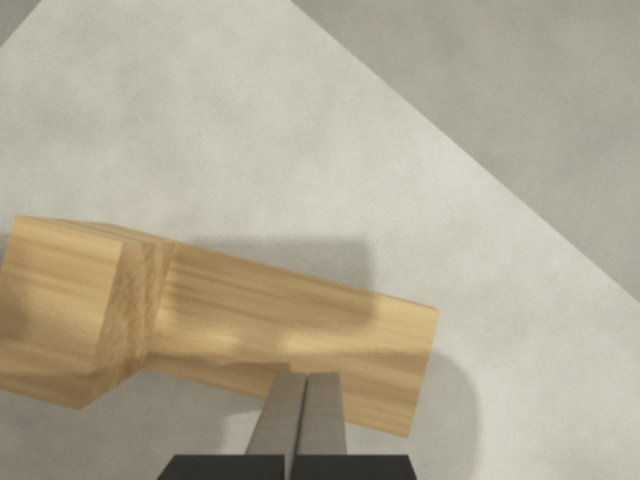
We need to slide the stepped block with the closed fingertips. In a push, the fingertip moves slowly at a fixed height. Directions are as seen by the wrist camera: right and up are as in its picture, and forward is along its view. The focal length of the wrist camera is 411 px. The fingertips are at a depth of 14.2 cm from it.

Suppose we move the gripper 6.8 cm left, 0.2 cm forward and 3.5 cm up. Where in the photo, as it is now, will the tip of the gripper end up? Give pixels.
(112, 299)

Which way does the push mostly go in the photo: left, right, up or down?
left

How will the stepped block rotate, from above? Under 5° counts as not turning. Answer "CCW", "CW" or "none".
none

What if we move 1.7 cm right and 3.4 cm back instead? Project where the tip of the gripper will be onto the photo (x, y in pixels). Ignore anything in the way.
(370, 454)

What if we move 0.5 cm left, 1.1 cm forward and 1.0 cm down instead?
(295, 416)
